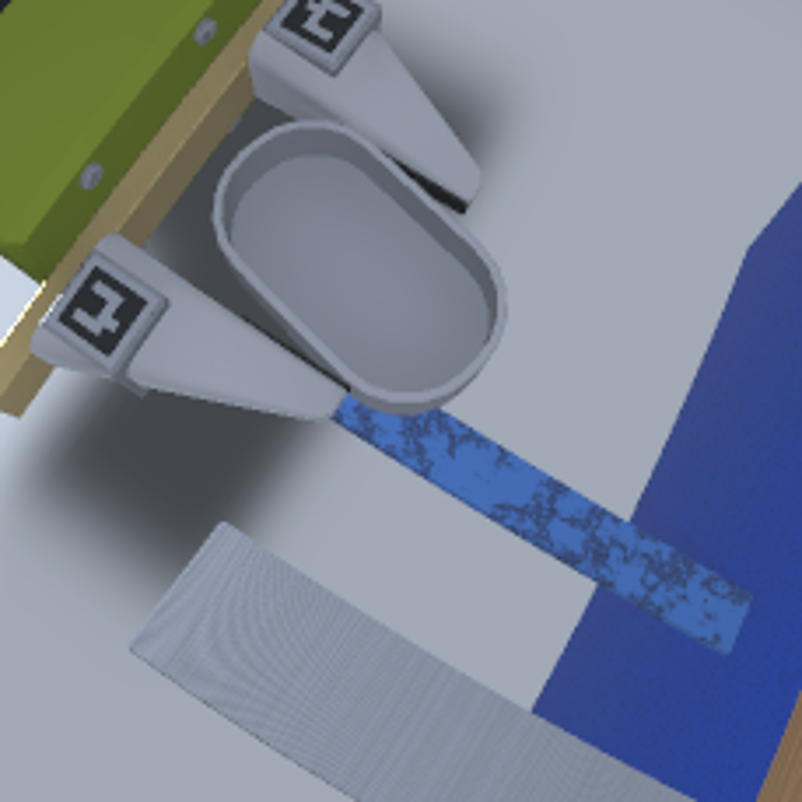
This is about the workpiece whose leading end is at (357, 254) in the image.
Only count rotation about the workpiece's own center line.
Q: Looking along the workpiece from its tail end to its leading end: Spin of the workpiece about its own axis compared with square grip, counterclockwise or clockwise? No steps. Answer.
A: Counterclockwise
